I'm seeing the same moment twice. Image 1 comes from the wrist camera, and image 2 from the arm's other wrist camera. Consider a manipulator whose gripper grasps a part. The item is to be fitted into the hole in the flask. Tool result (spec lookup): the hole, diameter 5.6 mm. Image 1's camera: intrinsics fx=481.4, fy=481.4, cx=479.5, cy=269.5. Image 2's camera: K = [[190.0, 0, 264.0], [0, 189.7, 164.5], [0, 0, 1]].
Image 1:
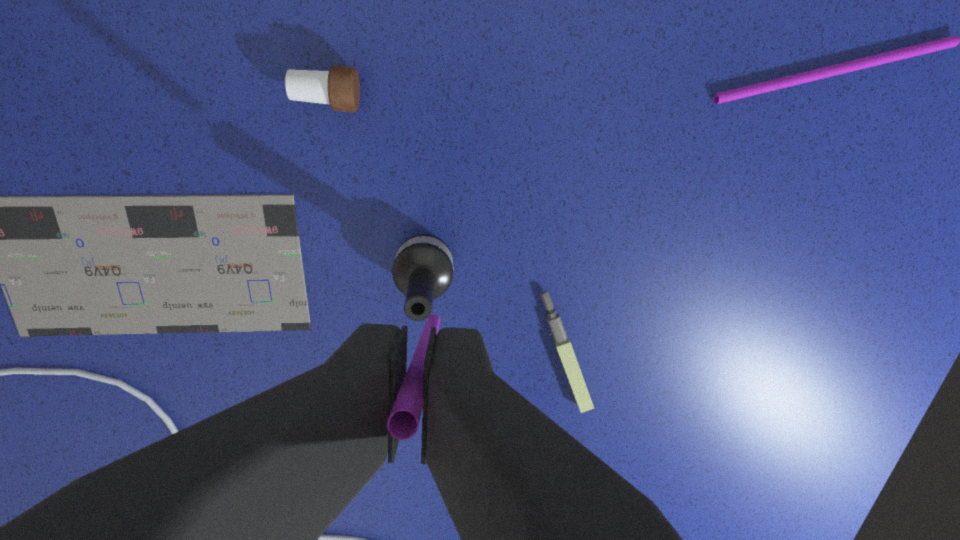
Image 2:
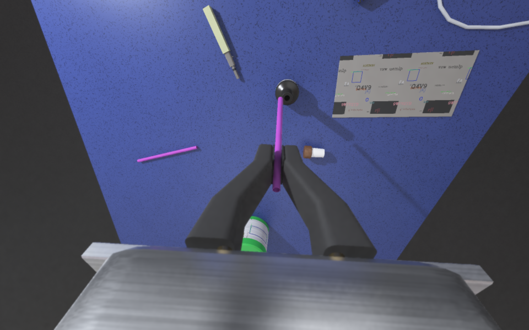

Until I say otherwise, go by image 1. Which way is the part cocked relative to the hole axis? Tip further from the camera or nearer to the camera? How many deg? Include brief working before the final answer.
If it were straight, the part would be seen about 27° from end-on
It's seen about 9° from end-on
Its rear end leans 27 - 9 = 18° nearer to the camera, so its tip points further from the camera
So: 18 degrees further
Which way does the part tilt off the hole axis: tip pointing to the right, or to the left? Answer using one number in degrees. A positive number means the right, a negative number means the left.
3
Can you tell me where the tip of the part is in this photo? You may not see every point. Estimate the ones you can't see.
(433,320)
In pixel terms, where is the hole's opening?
(417,308)
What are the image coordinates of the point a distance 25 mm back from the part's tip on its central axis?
(430,331)
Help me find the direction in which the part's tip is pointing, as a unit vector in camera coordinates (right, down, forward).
[-0.05, -0.04, 1.00]
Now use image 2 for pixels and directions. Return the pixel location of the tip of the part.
(280,99)
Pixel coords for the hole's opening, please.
(287,98)
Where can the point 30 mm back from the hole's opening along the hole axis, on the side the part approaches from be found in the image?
(287,103)
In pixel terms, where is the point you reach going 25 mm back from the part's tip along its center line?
(279,113)
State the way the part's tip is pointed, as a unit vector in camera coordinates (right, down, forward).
[0.08, -0.72, 0.69]
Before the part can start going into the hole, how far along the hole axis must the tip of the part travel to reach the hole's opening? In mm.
8.7 mm
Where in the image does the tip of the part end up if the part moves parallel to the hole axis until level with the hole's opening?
(280,97)
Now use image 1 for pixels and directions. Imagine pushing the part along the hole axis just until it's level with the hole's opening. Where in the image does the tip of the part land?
(434,310)
